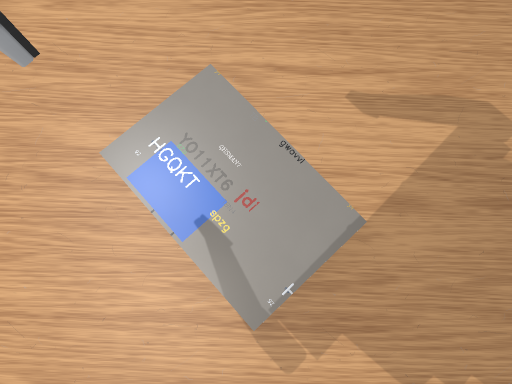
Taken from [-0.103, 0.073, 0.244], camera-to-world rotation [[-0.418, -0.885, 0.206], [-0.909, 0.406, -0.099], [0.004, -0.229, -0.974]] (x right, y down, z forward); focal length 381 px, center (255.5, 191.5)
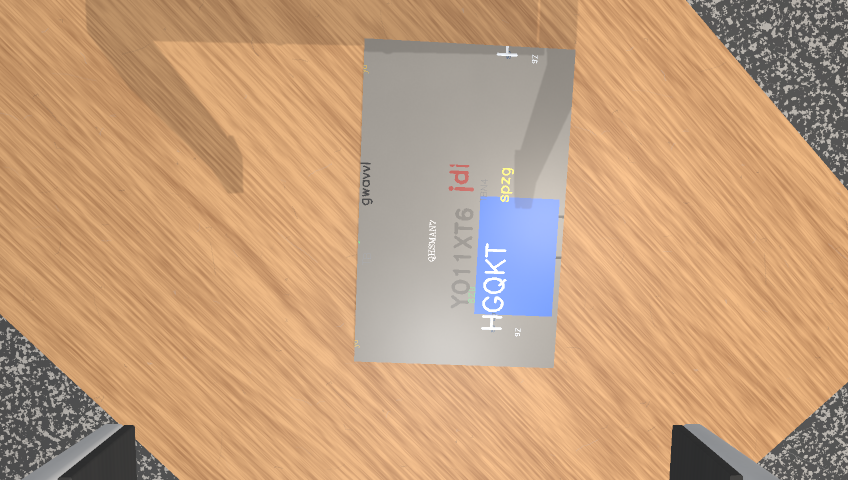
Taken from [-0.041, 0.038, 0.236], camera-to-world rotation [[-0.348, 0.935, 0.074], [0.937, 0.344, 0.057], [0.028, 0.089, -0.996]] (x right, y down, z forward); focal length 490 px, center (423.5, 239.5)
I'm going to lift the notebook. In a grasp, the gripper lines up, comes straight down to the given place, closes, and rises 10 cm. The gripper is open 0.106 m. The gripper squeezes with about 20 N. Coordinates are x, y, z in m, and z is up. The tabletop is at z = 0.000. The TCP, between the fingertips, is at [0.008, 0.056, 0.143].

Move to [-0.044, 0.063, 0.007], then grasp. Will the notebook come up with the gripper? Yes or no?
Yes

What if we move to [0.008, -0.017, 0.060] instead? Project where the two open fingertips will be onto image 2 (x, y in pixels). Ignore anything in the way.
[67, 269] and [366, 272]

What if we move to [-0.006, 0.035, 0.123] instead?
[116, 329] and [570, 332]
